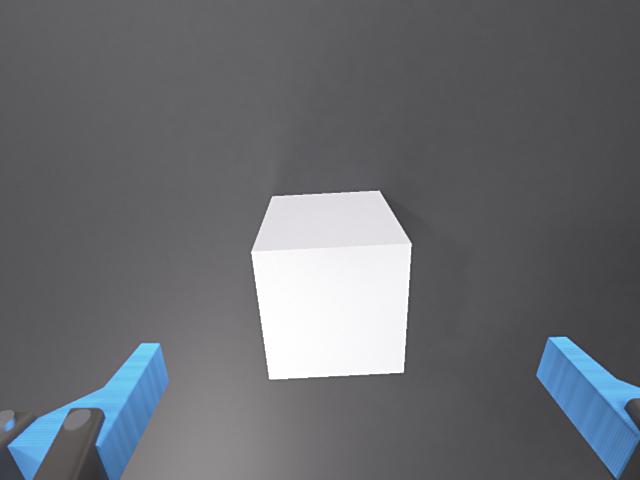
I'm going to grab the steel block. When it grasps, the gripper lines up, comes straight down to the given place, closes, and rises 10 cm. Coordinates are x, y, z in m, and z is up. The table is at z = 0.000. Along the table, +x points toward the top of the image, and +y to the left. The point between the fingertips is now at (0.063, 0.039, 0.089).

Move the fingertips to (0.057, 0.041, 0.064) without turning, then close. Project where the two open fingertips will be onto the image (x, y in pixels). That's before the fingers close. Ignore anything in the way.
(191, 324) and (490, 319)

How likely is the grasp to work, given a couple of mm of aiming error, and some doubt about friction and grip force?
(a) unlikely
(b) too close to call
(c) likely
a

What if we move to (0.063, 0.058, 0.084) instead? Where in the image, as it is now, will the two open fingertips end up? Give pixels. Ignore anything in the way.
(104, 351) and (466, 346)

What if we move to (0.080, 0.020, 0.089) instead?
(227, 311) and (632, 305)
